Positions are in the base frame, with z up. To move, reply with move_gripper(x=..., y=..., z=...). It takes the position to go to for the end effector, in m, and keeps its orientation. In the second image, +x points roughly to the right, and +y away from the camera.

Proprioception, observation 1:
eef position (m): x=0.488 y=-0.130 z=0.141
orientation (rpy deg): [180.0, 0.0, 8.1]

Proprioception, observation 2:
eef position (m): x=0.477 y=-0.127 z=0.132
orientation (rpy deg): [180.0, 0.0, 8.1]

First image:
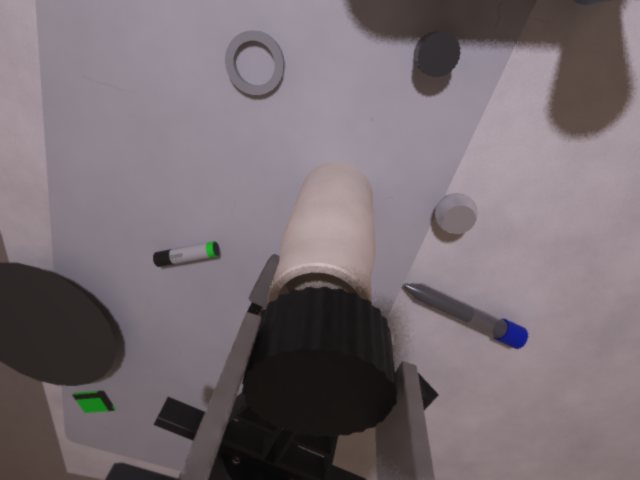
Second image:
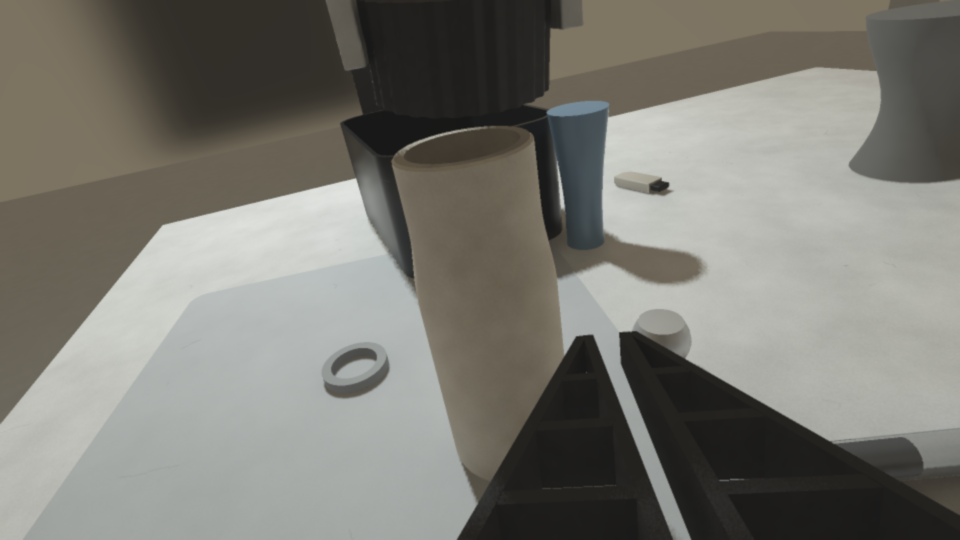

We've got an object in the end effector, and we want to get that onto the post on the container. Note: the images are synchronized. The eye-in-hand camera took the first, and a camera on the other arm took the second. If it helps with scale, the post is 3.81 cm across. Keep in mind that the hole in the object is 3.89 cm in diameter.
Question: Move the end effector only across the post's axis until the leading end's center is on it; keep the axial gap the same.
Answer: move_gripper(x=0.475, y=-0.128, z=0.132)
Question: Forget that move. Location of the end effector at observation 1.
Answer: x=0.488 y=-0.130 z=0.141
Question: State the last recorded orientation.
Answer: [180.0, 0.0, 8.1]
